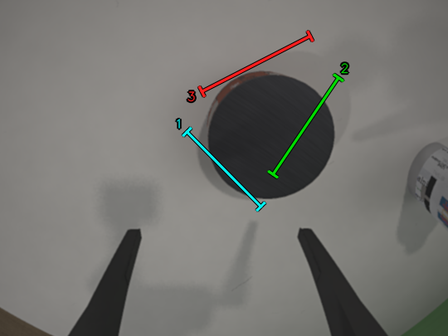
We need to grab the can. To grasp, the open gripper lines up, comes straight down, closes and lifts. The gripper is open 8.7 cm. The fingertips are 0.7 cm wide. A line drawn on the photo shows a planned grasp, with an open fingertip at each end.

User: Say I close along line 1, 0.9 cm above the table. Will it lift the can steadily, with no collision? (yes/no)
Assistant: no
